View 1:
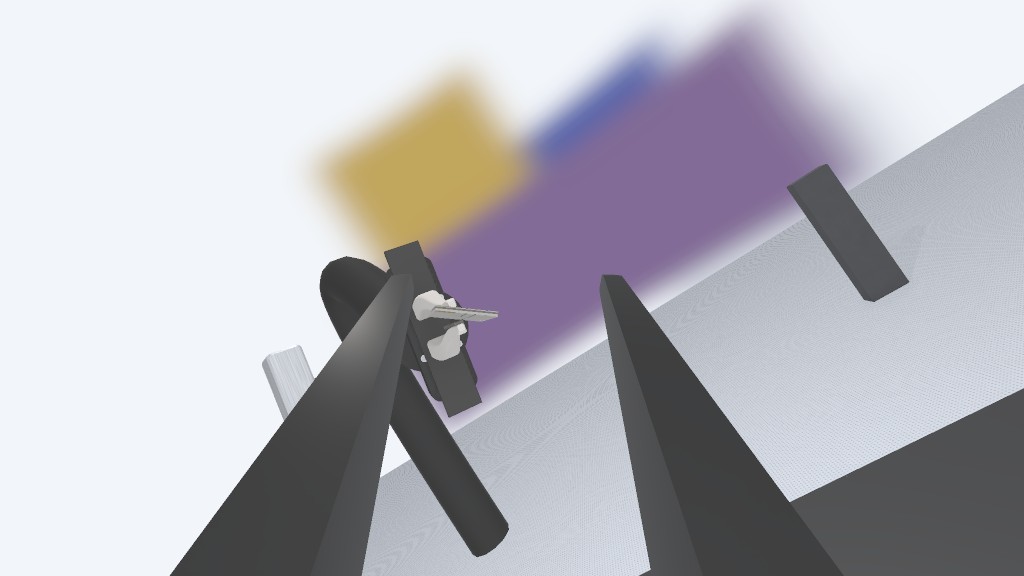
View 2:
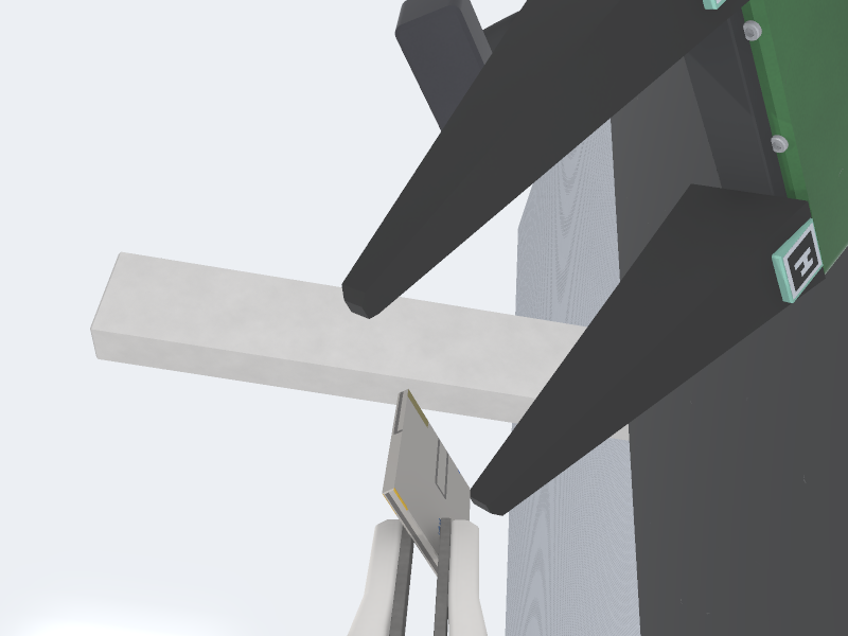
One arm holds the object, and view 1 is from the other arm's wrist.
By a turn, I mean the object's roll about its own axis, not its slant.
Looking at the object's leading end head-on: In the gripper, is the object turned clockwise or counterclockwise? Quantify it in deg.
Clockwise, 27°
